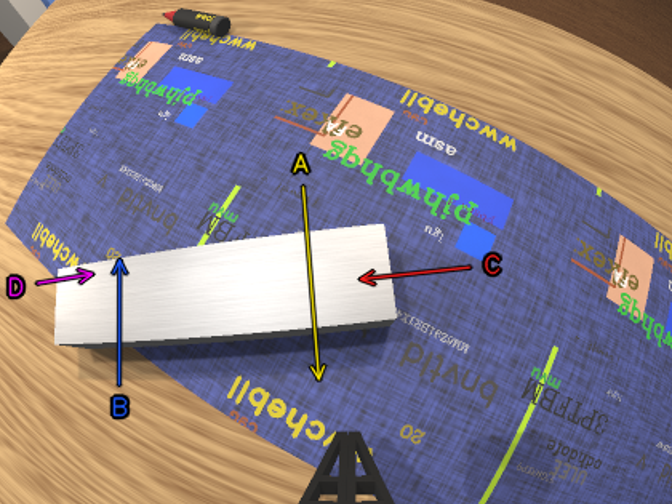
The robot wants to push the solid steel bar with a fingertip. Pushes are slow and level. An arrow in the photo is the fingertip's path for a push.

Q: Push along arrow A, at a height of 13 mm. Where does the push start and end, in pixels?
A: From (303, 186) to (318, 378)

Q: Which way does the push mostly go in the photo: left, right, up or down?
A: down

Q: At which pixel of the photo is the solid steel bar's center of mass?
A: (203, 297)

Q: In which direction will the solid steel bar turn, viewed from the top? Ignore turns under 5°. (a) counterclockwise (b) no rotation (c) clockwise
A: c
